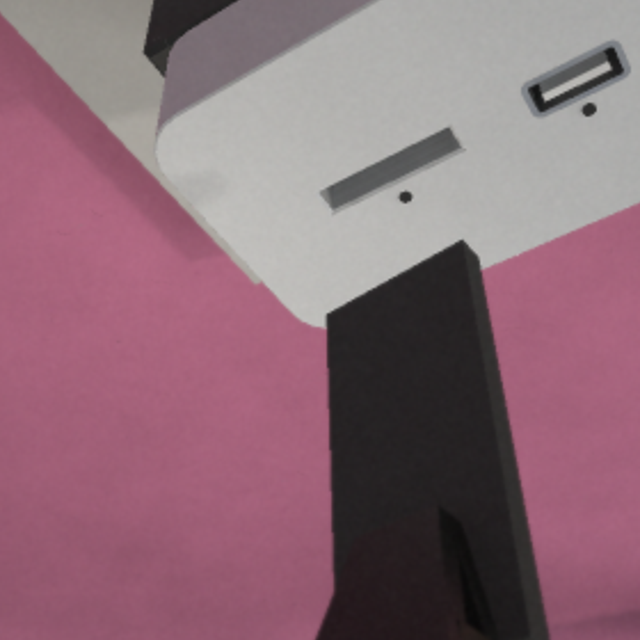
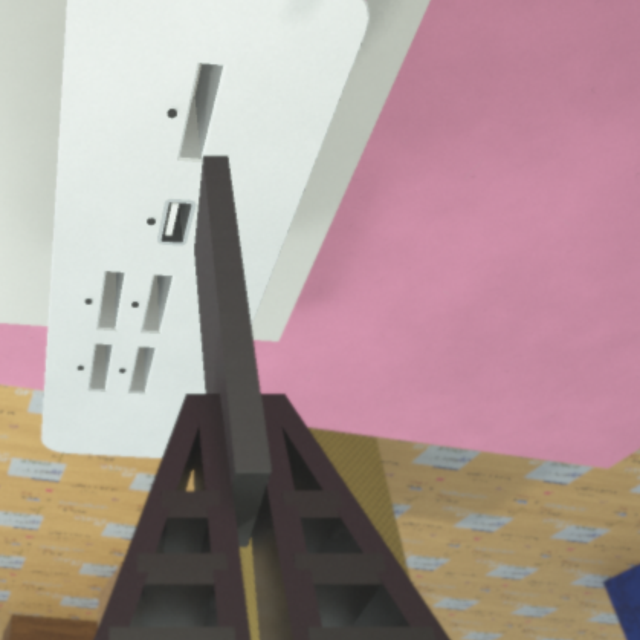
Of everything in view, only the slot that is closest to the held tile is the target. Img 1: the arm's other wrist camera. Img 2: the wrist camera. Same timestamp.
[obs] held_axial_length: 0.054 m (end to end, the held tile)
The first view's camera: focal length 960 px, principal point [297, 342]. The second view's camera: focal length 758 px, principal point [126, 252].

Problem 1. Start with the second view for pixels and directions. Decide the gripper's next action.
Turn the held tile 6 deg clockwise, as seen from its tail end. Then push it straight in.
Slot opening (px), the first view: [388, 172]
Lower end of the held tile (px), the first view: [399, 285]
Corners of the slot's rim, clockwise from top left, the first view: [318, 193], [449, 128], [462, 149], [332, 212]
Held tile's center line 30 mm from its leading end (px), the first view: [419, 471]
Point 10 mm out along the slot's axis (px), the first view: [393, 215]
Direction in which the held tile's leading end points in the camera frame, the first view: [0.00, -0.74, 0.67]
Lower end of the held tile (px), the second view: [209, 204]
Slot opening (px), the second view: [200, 115]
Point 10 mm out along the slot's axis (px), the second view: [204, 149]
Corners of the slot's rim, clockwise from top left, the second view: [199, 64], [223, 66], [201, 160], [179, 158]
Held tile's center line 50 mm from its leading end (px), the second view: [239, 485]
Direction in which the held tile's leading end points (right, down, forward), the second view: [0.00, -0.74, 0.67]
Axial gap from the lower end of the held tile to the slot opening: 24.3 mm
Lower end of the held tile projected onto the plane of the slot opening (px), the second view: [200, 115]
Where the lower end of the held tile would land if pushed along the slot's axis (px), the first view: [388, 172]
